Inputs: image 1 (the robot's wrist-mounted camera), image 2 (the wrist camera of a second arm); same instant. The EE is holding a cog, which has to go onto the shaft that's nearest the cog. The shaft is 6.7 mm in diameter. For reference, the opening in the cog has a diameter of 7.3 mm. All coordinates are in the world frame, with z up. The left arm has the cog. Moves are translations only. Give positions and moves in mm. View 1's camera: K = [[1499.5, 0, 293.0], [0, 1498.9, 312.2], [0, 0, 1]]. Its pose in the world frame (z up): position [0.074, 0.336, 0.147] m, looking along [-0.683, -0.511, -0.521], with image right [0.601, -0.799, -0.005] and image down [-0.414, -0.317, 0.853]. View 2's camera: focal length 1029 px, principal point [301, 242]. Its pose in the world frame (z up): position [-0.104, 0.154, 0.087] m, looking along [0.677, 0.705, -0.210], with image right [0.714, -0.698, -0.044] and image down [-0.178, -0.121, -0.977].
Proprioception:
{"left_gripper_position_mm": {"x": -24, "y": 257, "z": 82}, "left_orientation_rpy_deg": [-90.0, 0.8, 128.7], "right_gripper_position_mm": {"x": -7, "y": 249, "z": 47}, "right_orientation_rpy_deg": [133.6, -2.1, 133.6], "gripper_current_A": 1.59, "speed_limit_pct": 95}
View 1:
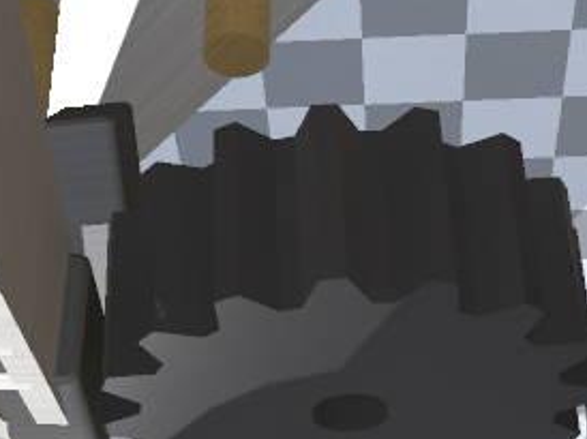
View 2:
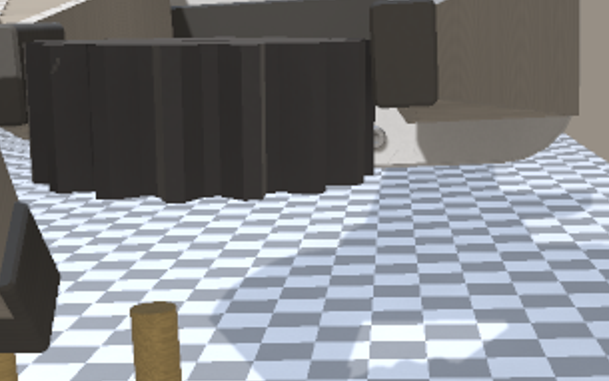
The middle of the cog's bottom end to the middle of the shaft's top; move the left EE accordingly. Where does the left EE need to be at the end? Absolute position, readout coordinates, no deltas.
{"x": -26, "y": 268, "z": 62}
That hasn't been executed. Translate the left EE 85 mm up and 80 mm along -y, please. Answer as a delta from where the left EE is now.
{"x": 0, "y": -80, "z": 85}
